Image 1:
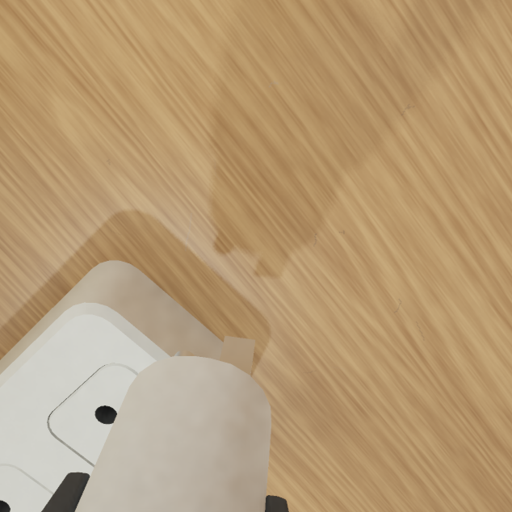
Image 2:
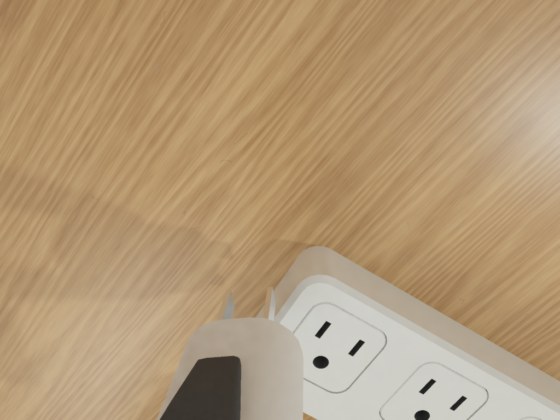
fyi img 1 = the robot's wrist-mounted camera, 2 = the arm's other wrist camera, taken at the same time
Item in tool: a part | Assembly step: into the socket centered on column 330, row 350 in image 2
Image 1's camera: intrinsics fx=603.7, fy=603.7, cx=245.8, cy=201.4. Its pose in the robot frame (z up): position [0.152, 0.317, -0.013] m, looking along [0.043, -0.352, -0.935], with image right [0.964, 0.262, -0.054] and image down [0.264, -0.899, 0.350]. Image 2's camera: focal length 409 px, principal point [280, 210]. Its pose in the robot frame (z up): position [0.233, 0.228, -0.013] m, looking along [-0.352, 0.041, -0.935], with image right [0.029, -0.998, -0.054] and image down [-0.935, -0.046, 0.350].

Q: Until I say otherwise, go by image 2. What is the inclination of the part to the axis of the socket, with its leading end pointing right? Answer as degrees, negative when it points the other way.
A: 0
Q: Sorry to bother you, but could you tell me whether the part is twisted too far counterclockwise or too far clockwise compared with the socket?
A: Counterclockwise
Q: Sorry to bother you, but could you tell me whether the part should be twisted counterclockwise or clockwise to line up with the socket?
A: Clockwise
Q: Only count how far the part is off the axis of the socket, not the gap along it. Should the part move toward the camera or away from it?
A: away
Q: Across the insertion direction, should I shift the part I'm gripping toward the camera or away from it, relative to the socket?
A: I should shift it away from the camera.
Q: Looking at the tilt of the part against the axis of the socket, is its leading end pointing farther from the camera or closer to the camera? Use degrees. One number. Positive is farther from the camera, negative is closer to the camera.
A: -2
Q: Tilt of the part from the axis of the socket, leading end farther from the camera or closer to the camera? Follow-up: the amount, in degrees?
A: Closer, 2 degrees
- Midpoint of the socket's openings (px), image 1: [126, 430]
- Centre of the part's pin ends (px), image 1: [212, 362]
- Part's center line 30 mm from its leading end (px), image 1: [186, 469]
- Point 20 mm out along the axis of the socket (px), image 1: [101, 502]
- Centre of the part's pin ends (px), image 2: [253, 310]
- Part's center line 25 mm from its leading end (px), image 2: [242, 371]
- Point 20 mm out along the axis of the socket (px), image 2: [335, 398]
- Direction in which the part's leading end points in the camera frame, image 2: [0.06, -0.39, 0.92]
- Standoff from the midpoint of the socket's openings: 2 mm
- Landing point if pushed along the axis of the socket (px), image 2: [254, 307]
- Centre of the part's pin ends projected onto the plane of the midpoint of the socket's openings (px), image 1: [213, 358]
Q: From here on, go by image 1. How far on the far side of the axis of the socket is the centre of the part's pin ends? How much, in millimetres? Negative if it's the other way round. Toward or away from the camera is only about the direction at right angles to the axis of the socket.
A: -25
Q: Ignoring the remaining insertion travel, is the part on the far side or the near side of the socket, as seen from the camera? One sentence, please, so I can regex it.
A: It is on the near side.
